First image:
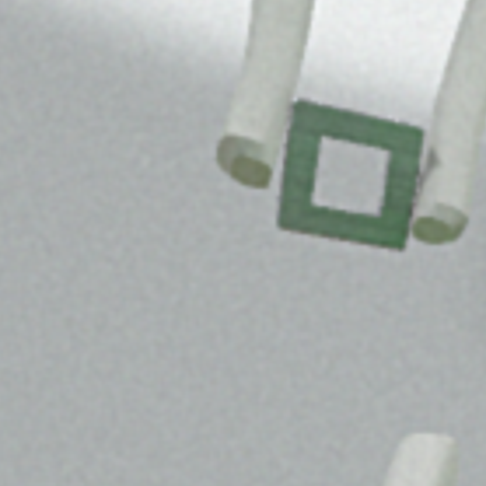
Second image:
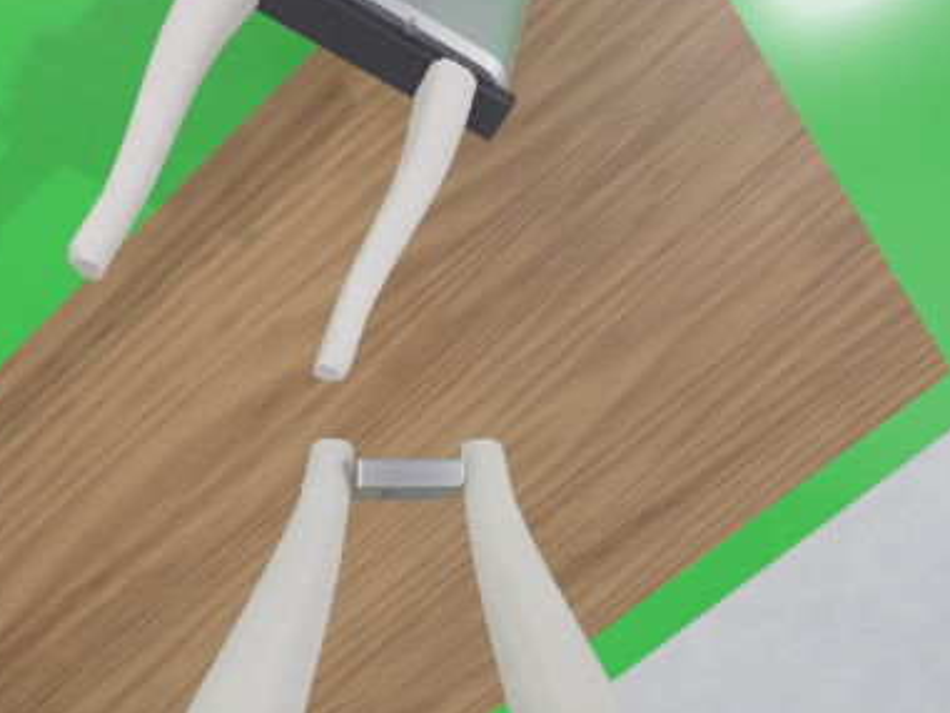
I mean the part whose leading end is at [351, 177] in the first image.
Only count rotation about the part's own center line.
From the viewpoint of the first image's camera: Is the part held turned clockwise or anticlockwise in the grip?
Anticlockwise
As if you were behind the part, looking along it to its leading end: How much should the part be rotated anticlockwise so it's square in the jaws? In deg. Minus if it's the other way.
7.3
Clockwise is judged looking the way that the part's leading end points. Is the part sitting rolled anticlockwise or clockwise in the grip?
Clockwise
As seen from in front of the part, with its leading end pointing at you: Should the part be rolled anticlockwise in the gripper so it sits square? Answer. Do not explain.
No
